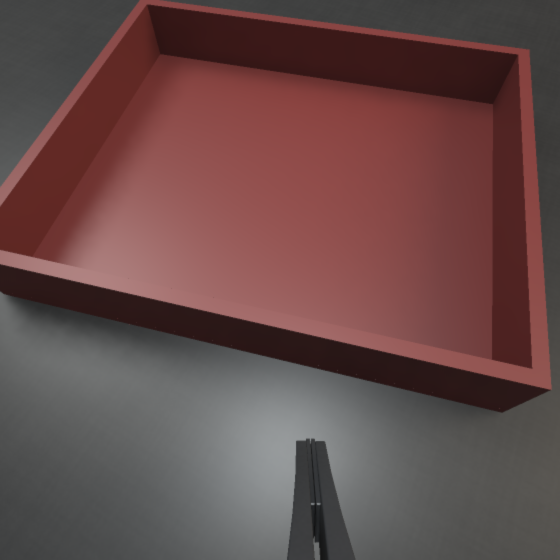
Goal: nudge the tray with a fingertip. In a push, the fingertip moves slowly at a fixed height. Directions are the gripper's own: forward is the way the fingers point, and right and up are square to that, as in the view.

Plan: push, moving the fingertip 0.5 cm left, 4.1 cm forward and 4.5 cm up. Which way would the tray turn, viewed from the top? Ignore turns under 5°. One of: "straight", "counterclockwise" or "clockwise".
straight

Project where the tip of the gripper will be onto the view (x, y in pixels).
[293, 245]

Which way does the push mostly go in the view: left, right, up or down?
up

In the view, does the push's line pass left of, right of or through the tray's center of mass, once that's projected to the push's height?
Through it

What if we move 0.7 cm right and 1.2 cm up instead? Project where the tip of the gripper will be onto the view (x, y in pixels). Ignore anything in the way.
[340, 410]
